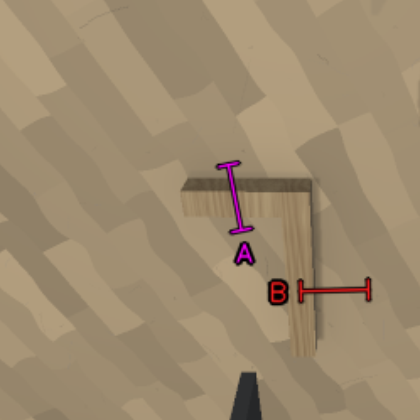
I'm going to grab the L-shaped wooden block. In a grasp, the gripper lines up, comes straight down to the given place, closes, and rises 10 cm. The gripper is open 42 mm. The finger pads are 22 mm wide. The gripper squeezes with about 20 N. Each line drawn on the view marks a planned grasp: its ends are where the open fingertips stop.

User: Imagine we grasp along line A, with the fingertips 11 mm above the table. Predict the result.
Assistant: It's held firmly, and lifts cleanly.
